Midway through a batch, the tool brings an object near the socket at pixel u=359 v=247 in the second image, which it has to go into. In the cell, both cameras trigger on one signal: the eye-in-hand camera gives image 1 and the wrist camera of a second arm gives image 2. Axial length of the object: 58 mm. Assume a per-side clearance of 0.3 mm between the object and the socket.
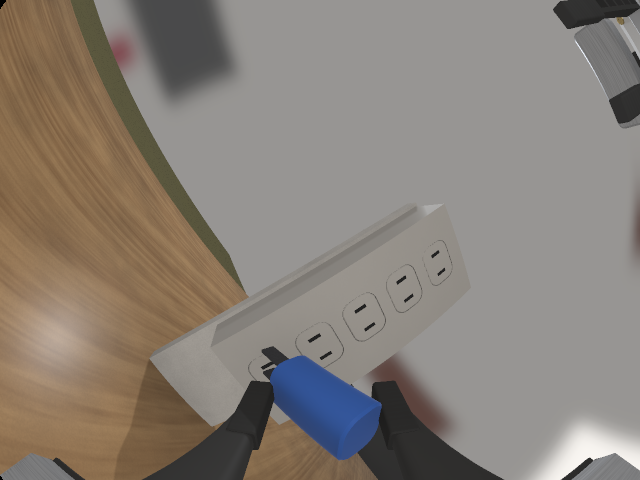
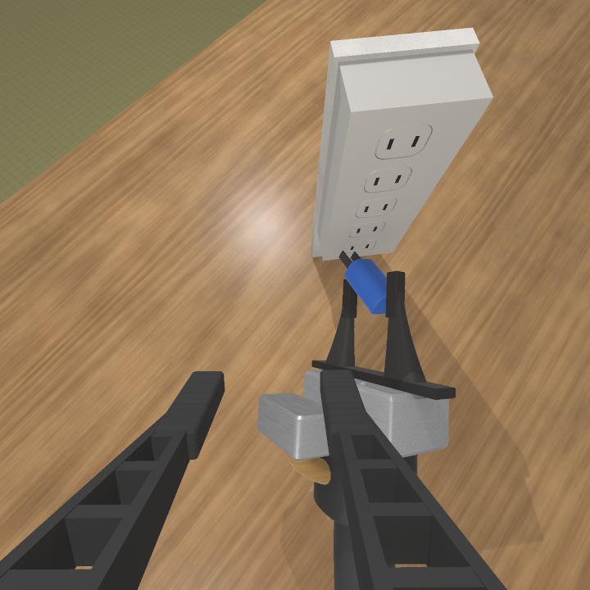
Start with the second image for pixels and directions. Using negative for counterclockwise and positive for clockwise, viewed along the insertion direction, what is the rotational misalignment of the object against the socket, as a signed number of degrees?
+29°

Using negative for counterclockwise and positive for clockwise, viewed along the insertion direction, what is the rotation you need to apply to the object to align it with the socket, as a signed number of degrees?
-29°

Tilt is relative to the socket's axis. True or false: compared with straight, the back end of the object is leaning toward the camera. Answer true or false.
true

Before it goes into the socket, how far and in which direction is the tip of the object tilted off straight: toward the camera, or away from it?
16° away from the camera

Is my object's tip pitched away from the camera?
Yes.

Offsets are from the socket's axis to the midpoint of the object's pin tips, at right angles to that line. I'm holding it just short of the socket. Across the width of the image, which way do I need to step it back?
To the right.

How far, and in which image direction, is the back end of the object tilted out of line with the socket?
21° to the right

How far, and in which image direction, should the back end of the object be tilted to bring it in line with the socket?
21° to the left

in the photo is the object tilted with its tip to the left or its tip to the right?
left

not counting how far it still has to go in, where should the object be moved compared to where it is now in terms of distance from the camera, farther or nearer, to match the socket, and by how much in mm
farther, 6.5 mm
